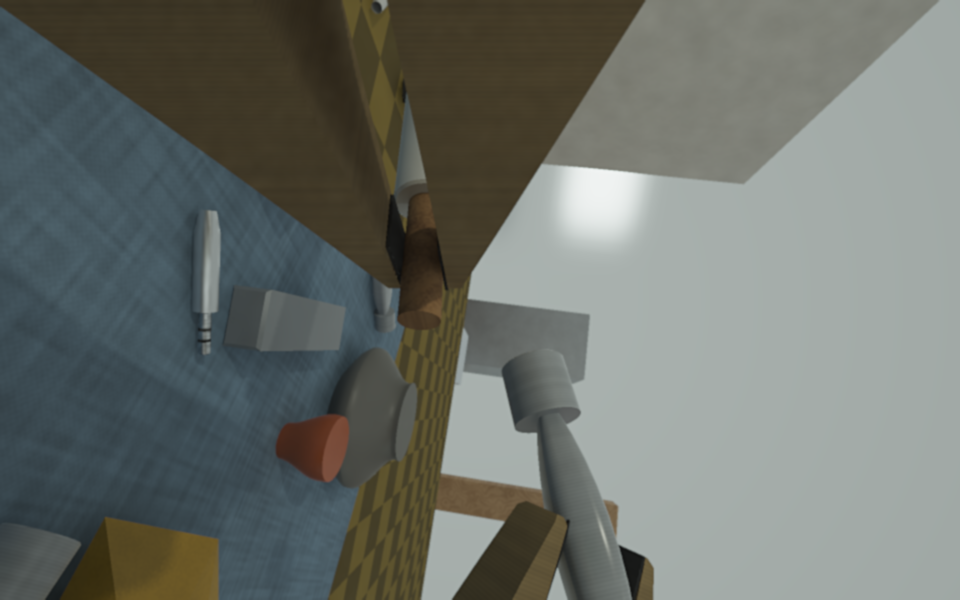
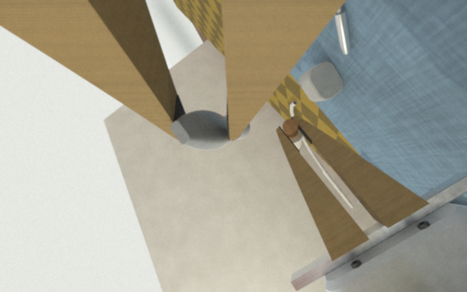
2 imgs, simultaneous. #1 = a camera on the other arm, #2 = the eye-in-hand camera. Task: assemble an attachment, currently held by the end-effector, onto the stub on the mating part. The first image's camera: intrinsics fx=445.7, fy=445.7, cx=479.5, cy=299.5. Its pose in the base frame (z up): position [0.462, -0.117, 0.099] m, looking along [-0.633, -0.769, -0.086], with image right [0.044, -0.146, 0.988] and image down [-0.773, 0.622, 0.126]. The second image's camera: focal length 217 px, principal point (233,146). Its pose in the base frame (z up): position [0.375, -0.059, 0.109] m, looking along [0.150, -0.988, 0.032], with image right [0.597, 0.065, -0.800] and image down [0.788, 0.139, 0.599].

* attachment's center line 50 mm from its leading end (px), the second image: (193,131)
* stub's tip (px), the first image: (419,320)
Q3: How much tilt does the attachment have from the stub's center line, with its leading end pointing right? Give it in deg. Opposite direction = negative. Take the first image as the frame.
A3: -11
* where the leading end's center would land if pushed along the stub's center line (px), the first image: (531,355)
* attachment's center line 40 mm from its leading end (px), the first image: (588,566)
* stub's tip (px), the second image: (290,126)
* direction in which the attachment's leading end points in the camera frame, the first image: [-0.19, -0.81, 0.55]
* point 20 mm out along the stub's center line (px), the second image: (288,119)
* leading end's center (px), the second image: (238,127)
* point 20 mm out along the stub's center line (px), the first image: (411,425)
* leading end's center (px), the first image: (532,364)
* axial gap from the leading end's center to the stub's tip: 2.3 mm
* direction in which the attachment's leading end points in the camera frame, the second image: [0.37, -0.11, 0.92]
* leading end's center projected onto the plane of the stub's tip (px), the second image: (239,127)
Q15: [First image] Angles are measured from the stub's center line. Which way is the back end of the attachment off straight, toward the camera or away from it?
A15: Toward the camera, by 5°.
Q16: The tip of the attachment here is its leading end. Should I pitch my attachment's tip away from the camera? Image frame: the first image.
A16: No.
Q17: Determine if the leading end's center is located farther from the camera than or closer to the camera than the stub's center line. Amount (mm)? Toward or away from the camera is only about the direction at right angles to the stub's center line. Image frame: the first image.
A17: farther, 17.9 mm
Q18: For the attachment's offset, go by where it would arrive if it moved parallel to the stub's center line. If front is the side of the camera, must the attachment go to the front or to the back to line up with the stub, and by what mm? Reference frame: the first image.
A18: To the front, 17.9 mm.
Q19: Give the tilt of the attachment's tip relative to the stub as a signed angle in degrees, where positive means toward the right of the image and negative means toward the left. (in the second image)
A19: +5°
